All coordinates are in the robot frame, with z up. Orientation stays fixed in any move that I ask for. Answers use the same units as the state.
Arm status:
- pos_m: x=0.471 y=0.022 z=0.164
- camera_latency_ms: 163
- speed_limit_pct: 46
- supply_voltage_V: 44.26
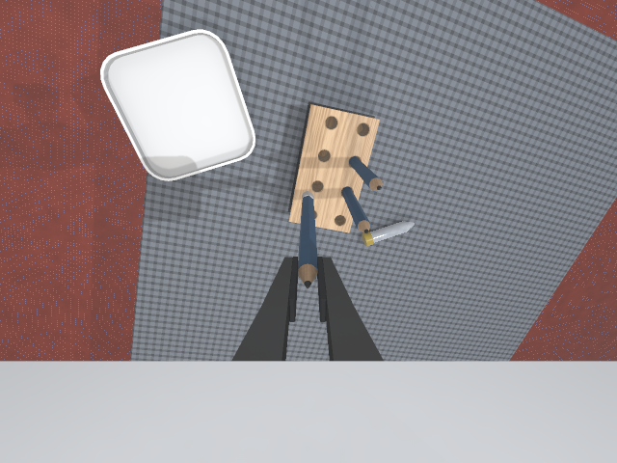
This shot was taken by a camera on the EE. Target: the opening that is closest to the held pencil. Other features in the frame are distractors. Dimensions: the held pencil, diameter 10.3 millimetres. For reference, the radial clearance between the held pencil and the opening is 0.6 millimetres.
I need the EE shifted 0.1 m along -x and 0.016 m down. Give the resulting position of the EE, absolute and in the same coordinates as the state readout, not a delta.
x=0.371 y=0.022 z=0.148
